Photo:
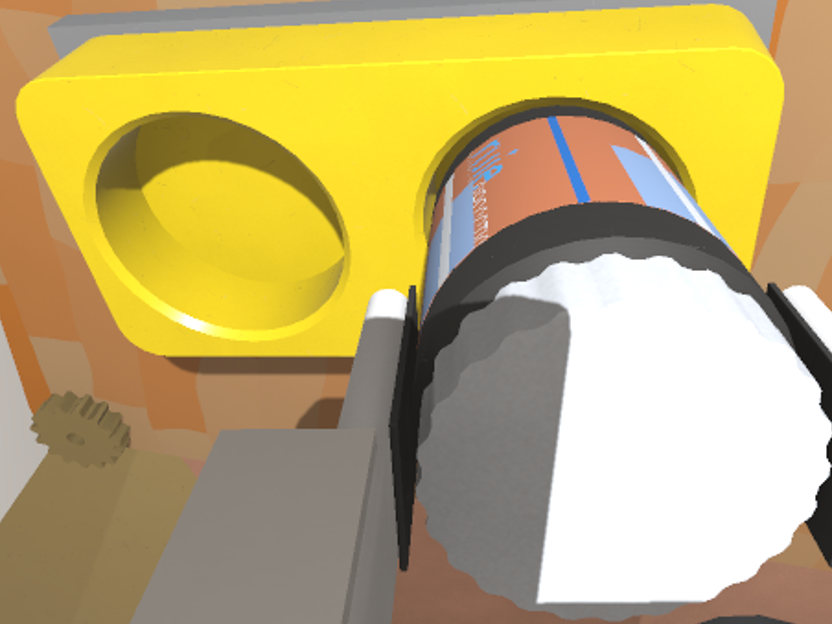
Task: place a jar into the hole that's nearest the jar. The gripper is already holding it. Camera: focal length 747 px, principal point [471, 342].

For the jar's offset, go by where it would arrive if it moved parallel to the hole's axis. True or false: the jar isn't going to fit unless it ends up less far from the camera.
False

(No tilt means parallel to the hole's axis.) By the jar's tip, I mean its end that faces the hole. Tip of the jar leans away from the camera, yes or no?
Yes

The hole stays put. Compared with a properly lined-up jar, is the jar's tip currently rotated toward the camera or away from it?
The tip is rotated 10° away from the camera.

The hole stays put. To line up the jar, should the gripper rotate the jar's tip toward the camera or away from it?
Rotate the tip 10° toward the camera.

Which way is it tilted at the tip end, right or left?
left

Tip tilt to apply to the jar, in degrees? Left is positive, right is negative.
-6°

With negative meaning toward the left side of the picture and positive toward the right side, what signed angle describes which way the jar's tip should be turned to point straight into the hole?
+6°
